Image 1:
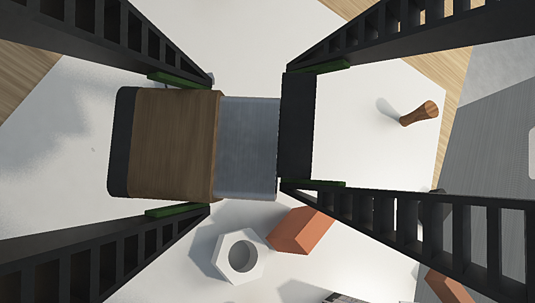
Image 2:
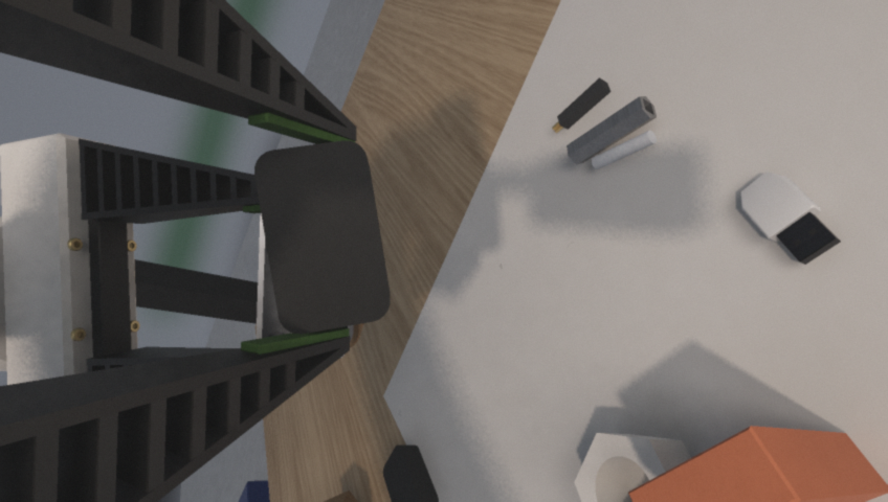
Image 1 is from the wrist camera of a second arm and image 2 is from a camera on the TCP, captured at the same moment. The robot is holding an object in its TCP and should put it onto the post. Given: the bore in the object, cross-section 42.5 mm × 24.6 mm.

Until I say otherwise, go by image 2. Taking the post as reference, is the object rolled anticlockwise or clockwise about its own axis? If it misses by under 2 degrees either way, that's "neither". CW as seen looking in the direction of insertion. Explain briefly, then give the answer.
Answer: Across its leading end, its midline runs from [317, 156] to [343, 319]
Matched to the post, that would run from [333, 155] to [327, 320]
So it's rolled about 11° anticlockwise
=> anticlockwise

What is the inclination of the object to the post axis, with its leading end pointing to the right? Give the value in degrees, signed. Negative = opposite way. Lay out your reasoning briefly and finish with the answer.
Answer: Leading end at [330, 238]
10 mm back along its center line: [325, 237]
If it were straight, that would be at [325, 237]
The difference has a component of 0.2 px to the left
At about 4.06 px/mm, that's 0.2 / 4.06 = 0.0 mm
Its rear end leans asin(0.0 / 10) = 0° that way
=> 0

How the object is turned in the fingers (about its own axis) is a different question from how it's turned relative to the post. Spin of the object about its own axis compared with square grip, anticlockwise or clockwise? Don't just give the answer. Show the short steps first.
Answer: Across its leading end, its midline runs from [317, 156] to [343, 319]
Square in the fingers, that would run from [333, 155] to [327, 320]
So it's rolled about 11° anticlockwise
=> anticlockwise

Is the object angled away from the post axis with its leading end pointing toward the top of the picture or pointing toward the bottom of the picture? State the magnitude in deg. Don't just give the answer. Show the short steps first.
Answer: Leading end at [330, 238]
10 mm back along its center line: [325, 237]
If it were straight, that would be at [325, 237]
The difference has a component of 0.0 px toward the top of the picture
At about 3.97 px/mm, that's 0.0 / 3.97 = 0.0 mm
Its rear end leans asin(0.0 / 10) = 0° that way
=> 0 degrees

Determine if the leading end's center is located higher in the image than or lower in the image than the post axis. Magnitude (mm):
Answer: 12.2 mm higher
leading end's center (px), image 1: [281, 125]
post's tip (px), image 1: [278, 151]
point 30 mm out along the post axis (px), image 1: [349, 154]
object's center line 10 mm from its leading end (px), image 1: [303, 126]
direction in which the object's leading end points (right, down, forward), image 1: [-0.99, -0.05, 0.09]
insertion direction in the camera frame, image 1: [-1.00, -0.05, 0.08]
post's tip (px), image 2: [304, 283]
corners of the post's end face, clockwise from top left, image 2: [260, 203], [351, 207], [346, 360], [255, 360]
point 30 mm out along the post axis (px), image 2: [279, 293]
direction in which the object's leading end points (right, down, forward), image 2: [-0.11, 0.00, 0.99]
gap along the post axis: 0.2 mm
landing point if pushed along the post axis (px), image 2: [330, 238]
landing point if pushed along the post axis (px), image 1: [280, 125]

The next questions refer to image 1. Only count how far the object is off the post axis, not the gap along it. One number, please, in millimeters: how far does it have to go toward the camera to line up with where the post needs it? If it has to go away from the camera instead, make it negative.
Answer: +8.3 mm

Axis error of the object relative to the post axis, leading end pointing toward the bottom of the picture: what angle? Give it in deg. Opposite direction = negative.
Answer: 0

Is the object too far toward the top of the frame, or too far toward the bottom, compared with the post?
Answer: Too far toward the top
